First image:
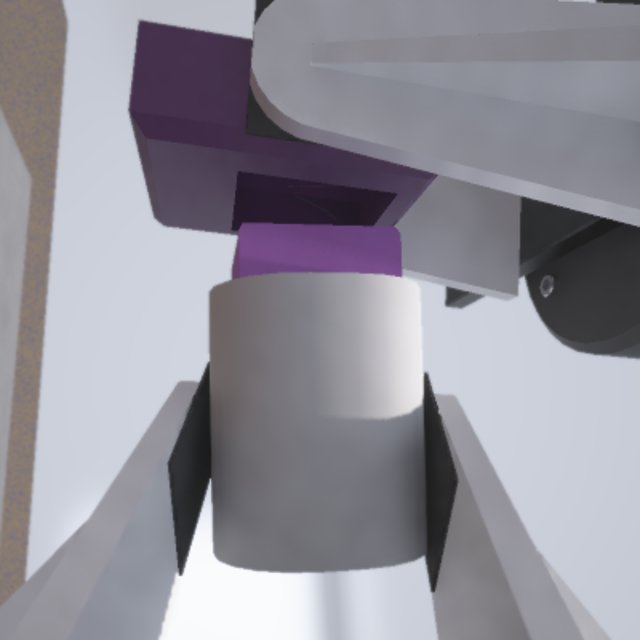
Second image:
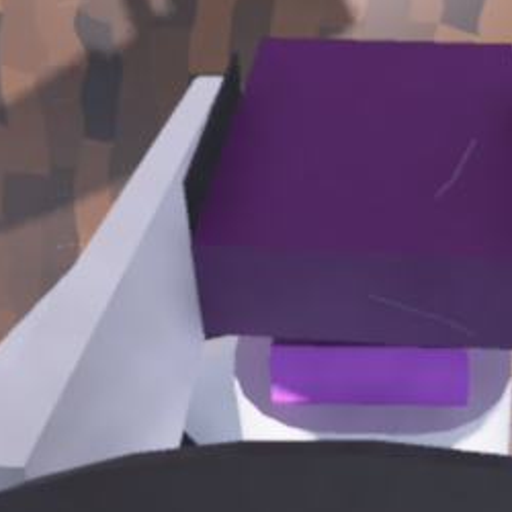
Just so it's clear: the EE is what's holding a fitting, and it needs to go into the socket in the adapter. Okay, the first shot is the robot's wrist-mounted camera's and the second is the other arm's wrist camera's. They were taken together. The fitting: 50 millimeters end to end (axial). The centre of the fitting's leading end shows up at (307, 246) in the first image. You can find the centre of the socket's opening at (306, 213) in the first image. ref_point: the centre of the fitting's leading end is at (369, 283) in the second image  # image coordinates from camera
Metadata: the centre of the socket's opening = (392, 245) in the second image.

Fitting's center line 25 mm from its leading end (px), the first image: (310, 390)
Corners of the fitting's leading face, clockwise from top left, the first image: (242, 222), (395, 226), (356, 264), (234, 262)
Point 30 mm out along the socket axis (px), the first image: (293, 379)
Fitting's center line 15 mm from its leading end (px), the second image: (373, 365)
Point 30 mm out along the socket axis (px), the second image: (387, 390)
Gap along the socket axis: 7.1 mm
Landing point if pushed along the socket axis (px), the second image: (370, 246)
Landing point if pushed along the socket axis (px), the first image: (310, 207)
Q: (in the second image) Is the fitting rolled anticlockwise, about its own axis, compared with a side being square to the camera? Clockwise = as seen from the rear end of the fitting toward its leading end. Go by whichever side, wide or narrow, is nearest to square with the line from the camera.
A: Yes
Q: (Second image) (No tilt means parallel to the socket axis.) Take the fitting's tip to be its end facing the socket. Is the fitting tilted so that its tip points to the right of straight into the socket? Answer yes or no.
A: no
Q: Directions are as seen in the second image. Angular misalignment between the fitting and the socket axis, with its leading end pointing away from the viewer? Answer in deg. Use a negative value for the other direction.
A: 6
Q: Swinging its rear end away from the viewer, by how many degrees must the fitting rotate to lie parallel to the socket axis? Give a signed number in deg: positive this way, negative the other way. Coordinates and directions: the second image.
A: 6
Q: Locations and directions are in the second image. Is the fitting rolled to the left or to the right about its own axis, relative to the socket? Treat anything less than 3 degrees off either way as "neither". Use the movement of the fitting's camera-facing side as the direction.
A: neither
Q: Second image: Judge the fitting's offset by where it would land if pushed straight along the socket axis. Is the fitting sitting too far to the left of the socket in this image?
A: Yes
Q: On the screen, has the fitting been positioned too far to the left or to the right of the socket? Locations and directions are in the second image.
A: It has been positioned too far to the left.
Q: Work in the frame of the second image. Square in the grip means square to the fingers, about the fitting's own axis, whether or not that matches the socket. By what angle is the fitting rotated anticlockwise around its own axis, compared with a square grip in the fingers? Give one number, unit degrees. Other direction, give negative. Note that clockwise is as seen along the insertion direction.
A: -11
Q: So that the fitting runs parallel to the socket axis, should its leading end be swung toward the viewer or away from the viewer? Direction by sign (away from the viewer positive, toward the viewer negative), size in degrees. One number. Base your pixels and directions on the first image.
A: 4
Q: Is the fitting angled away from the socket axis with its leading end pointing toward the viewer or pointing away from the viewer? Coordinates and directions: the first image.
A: Toward
